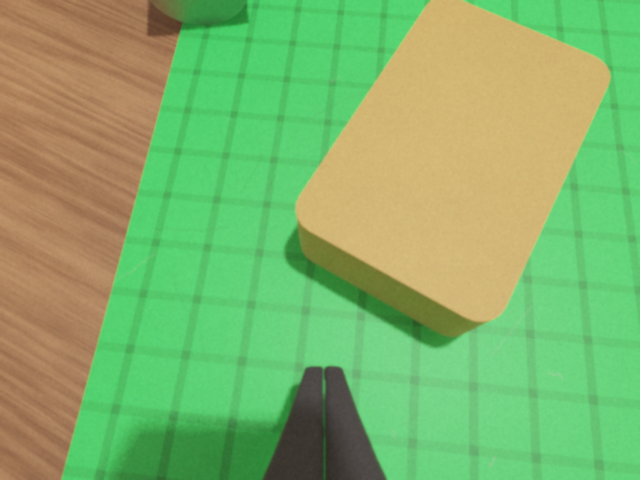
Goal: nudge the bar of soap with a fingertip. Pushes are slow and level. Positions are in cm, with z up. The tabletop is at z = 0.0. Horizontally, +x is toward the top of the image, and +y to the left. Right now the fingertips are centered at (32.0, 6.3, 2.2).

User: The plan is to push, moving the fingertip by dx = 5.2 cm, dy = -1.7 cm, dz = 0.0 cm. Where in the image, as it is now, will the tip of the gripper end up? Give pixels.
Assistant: (382, 183)

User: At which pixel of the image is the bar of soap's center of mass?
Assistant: (448, 160)

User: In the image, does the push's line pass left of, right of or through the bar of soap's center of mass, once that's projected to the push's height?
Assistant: Left of it

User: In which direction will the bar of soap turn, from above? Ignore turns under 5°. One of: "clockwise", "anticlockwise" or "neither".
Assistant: clockwise

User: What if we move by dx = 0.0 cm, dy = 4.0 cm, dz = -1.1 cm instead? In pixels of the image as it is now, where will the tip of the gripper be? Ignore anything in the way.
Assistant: (172, 379)
